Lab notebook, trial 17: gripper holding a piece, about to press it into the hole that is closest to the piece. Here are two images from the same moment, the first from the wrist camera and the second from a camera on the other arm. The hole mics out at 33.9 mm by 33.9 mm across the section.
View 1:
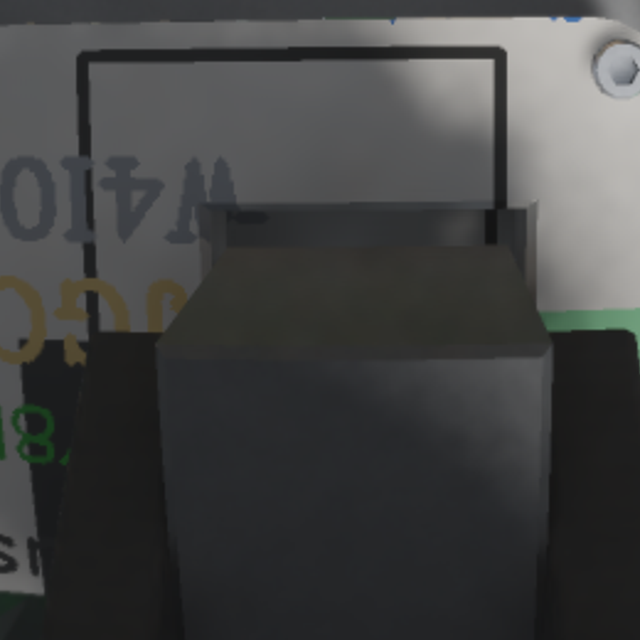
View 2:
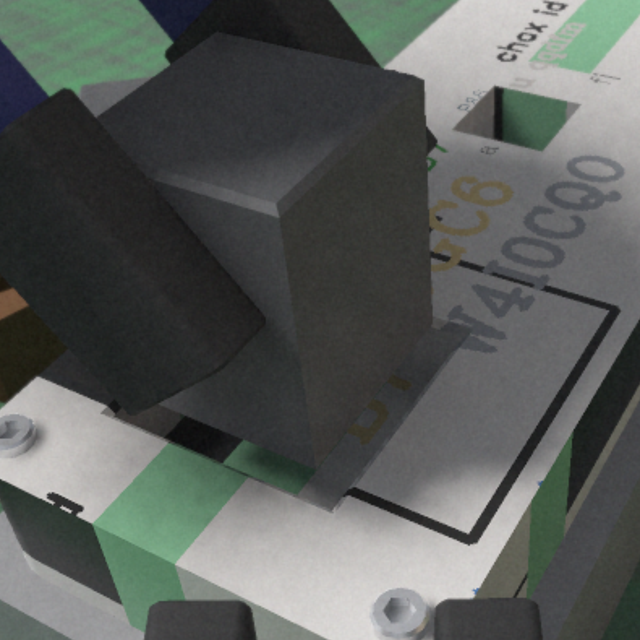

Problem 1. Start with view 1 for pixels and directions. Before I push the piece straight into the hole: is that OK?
Yes. It's lined up and straight, so slide it straight in.
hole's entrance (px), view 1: (369, 365)
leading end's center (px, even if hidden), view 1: (369, 377)
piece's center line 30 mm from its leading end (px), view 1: (359, 489)
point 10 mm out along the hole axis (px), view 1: (366, 395)
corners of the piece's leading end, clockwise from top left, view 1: (237, 253), (499, 251), (496, 492), (247, 492)
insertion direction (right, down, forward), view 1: [0.02, -0.04, 1.00]
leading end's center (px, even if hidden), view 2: (283, 361)
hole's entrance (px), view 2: (291, 370)
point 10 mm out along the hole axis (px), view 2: (282, 313)
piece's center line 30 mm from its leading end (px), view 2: (252, 168)
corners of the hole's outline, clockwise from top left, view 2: (111, 410), (259, 265), (462, 331), (331, 504)
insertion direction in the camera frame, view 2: [0.07, 0.75, 0.66]
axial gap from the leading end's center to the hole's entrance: 1.3 mm
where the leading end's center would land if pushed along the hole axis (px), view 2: (284, 368)
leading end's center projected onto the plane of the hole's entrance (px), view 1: (369, 374)
